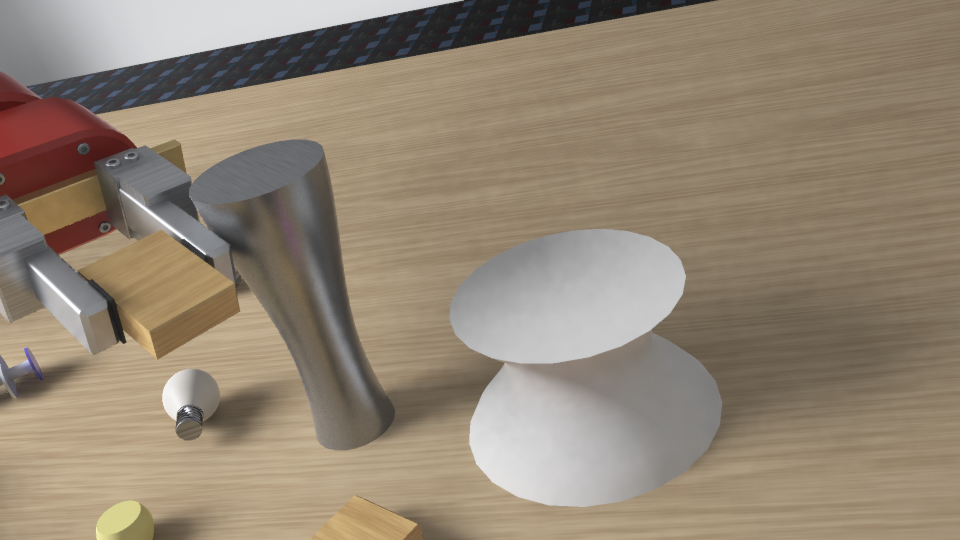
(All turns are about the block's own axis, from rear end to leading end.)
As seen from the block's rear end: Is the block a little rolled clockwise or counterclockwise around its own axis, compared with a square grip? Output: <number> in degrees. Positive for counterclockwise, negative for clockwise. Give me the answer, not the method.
-2
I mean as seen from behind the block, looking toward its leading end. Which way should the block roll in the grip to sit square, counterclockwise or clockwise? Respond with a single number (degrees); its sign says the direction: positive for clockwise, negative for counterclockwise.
-2
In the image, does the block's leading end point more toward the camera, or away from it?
toward
